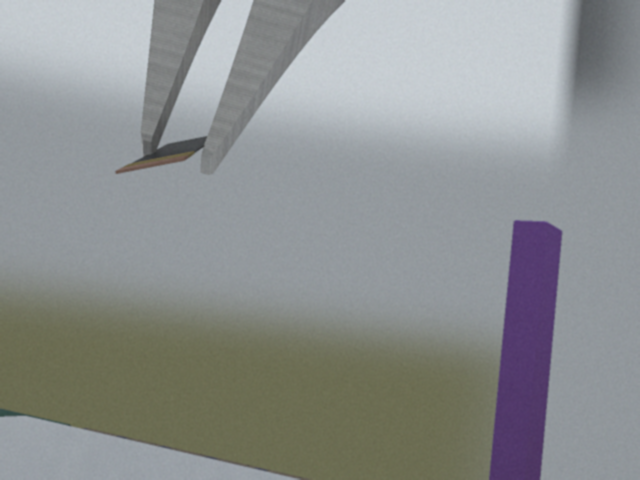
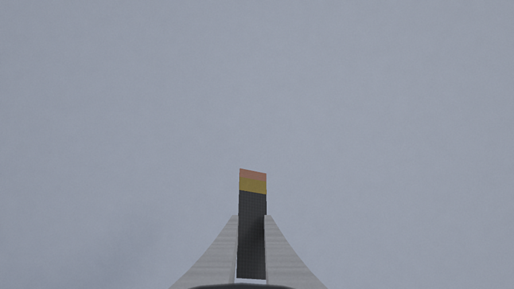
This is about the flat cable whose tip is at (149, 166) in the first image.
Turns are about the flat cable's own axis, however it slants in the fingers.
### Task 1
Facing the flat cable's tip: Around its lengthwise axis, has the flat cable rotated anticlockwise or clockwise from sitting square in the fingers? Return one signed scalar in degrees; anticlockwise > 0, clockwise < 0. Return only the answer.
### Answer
26
